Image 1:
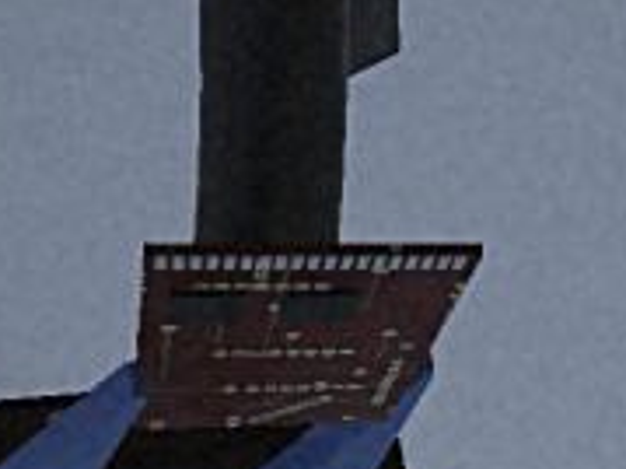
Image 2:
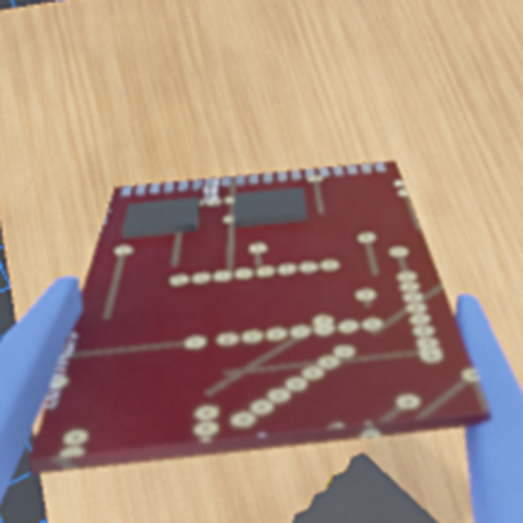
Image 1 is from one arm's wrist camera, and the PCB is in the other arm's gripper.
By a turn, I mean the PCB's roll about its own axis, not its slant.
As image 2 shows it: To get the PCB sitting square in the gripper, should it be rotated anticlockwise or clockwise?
Clockwise

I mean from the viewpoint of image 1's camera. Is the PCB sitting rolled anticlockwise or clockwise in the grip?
Clockwise

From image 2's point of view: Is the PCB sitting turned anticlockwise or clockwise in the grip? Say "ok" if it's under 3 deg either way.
Anticlockwise

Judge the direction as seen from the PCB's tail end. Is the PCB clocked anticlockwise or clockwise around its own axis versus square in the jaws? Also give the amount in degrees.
6 deg anticlockwise
